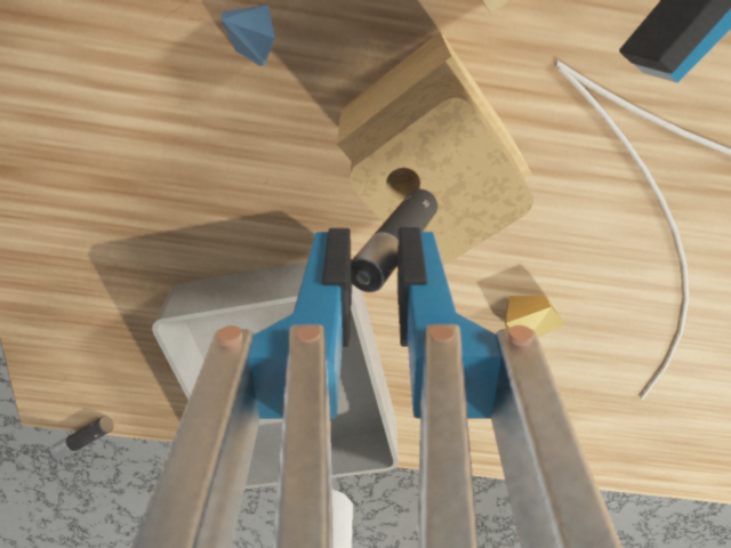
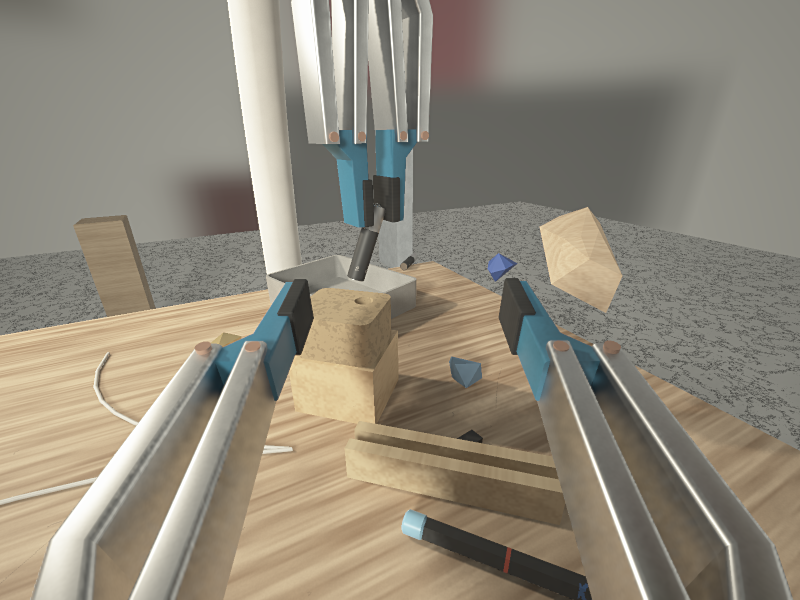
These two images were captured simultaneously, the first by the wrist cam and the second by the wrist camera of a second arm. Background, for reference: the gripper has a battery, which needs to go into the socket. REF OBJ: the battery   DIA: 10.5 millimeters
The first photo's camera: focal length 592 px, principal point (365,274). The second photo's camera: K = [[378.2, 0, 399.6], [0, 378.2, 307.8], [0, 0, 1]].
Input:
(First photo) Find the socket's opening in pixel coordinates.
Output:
(403,183)
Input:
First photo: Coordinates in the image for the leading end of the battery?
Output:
(422,203)
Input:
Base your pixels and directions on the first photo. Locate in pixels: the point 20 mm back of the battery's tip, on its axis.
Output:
(398,233)
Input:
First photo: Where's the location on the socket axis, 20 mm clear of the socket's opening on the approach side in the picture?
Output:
(405,211)
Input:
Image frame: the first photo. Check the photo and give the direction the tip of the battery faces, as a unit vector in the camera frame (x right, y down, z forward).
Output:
[0.40, -0.51, 0.76]
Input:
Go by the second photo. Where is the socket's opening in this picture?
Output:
(363,300)
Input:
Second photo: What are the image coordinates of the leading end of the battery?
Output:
(355,278)
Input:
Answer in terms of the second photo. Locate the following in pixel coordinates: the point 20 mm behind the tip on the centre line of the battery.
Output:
(365,246)
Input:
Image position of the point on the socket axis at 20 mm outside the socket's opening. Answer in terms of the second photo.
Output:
(362,269)
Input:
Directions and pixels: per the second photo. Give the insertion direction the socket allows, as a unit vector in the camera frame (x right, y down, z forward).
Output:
[0.01, 0.91, 0.42]
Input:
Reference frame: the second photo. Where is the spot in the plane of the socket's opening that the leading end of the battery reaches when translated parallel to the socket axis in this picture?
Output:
(356,302)
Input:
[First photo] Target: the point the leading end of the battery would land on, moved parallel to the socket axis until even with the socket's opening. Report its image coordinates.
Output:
(418,182)
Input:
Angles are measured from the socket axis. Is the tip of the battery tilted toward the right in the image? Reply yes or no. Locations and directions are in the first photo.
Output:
yes
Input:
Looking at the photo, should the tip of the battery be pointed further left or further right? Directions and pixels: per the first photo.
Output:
It should be pointed further left.
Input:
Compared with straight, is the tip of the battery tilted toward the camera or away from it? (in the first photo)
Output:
The tip is tilted 4° away from the camera.
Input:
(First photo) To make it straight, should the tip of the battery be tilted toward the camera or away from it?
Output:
The tip should be tilted 4° toward the camera.
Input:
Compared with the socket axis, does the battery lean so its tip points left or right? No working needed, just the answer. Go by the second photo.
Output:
left
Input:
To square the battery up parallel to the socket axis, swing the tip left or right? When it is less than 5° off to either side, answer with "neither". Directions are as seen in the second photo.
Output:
right
